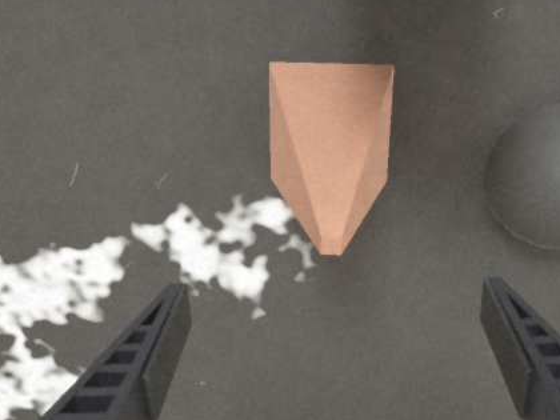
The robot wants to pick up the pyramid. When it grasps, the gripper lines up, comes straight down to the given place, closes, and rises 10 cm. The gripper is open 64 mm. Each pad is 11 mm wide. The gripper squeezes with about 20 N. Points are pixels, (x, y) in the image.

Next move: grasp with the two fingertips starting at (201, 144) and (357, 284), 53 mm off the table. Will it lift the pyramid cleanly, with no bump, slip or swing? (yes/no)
no
